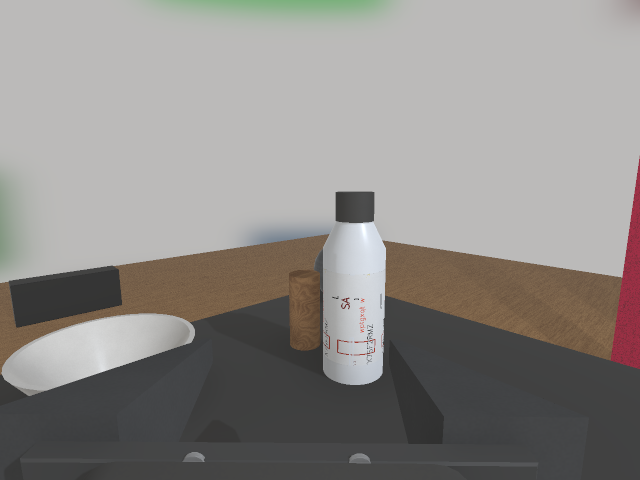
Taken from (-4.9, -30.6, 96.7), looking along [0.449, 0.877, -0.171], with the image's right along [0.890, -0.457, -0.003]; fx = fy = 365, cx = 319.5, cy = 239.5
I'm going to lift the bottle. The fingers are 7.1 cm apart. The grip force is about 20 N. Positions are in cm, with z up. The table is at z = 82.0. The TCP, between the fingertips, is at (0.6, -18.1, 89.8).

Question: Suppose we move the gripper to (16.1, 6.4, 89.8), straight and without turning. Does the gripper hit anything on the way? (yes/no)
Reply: yes
